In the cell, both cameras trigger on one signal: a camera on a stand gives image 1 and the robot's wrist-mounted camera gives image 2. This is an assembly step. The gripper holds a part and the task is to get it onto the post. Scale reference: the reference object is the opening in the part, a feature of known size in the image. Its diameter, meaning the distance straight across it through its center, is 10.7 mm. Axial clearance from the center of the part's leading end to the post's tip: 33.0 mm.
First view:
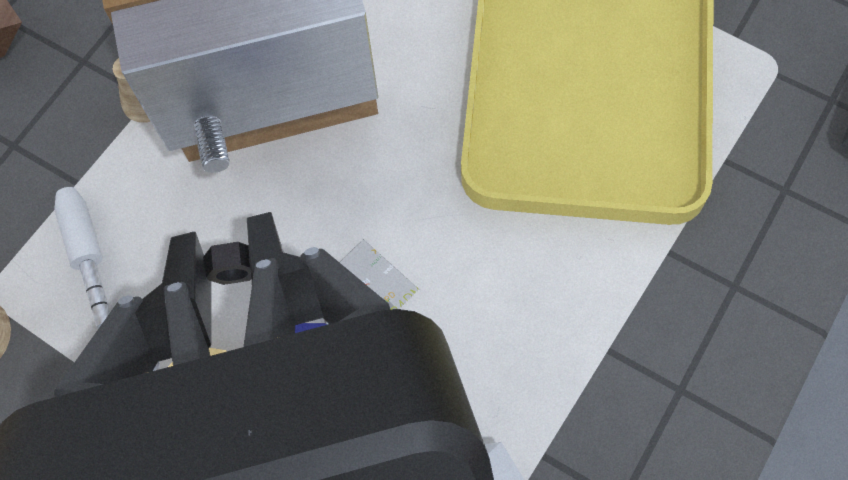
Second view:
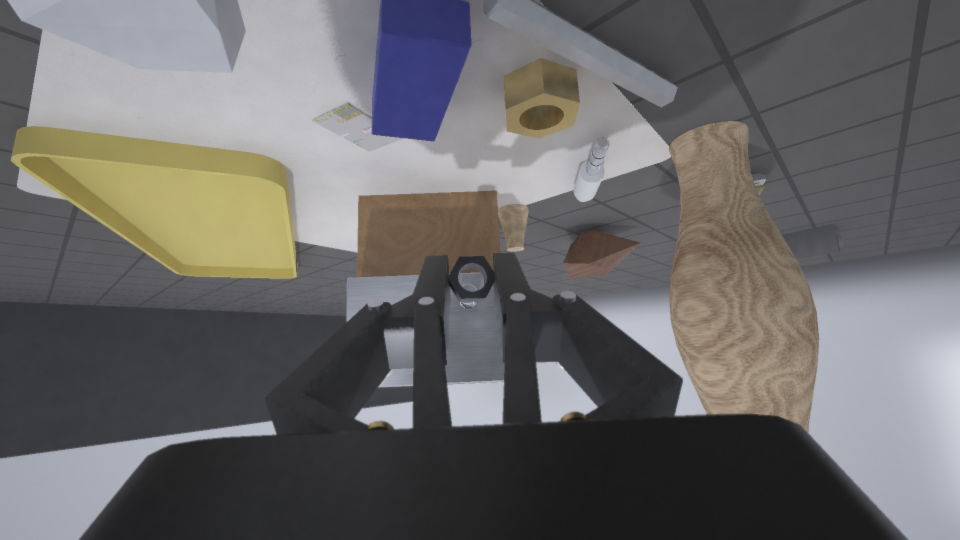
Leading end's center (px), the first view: (229, 251)
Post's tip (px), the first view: (216, 166)
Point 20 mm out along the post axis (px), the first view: (227, 216)
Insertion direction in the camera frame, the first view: [-0.26, -0.89, 0.37]
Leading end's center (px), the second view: (470, 281)
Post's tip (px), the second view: (467, 294)
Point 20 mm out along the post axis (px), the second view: (467, 287)
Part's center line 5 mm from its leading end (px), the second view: (471, 279)
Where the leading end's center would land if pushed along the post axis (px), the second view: (471, 293)
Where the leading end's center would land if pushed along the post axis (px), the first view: (212, 167)
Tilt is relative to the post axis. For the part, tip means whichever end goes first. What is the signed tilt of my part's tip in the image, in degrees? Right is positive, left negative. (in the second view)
-6.2°
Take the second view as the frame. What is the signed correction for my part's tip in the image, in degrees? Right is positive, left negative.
6.2°
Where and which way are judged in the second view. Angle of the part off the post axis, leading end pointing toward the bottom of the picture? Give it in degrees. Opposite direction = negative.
0.9
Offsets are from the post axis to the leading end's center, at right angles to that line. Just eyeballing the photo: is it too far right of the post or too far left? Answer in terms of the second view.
It's too far right.
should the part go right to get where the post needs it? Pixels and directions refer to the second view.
no
